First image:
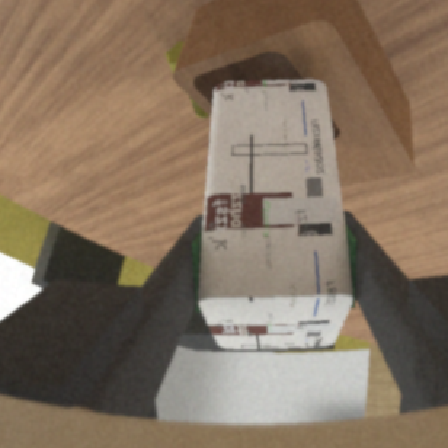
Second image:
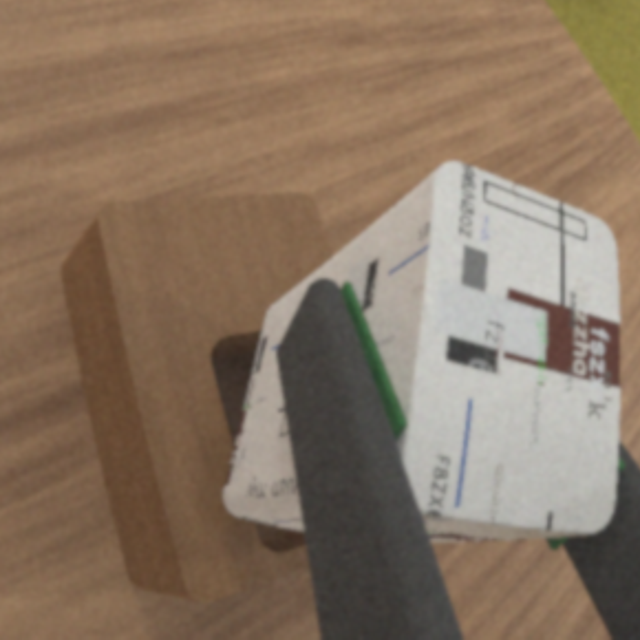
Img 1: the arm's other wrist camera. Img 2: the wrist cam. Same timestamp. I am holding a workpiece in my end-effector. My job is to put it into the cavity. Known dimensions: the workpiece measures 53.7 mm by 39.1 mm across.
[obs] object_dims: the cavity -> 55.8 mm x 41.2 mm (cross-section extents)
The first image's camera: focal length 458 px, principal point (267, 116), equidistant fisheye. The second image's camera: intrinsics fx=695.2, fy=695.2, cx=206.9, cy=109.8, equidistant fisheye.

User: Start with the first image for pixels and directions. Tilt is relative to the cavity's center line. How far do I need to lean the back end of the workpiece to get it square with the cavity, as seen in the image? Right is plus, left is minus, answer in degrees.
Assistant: -8°

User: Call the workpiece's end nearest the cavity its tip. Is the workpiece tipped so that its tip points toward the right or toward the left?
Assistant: Its tip points toward the left.

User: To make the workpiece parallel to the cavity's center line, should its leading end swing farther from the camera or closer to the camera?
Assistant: Closer

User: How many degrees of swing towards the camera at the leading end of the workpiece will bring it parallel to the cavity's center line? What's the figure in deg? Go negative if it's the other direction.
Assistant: 6

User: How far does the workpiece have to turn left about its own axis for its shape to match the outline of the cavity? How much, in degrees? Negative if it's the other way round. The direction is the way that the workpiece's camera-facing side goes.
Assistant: 29

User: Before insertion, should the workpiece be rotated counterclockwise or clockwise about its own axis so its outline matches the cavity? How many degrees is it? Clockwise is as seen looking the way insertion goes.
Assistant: Counterclockwise, 29°

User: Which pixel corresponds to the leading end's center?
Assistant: (271, 131)

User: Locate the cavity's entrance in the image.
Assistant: (269, 109)

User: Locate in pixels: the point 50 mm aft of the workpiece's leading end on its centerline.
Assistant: (274, 251)

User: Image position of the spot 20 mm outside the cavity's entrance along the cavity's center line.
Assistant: (262, 151)

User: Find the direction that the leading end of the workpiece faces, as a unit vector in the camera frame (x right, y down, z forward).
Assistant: [-0.01, -0.74, 0.68]

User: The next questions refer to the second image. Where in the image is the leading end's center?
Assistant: (322, 421)

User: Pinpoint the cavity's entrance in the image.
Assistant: (305, 430)

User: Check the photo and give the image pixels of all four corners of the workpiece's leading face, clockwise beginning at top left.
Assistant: (269, 296), (407, 339), (373, 544), (217, 512)

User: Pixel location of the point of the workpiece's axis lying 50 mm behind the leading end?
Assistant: (439, 381)

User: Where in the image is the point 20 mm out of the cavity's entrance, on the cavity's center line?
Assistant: (352, 416)

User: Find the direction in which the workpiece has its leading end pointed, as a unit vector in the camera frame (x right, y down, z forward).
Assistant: [-0.27, 0.52, 0.81]

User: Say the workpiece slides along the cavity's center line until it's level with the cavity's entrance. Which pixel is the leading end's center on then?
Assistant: (298, 429)

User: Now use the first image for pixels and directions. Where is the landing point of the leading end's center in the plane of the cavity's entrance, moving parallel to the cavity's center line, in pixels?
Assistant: (274, 109)
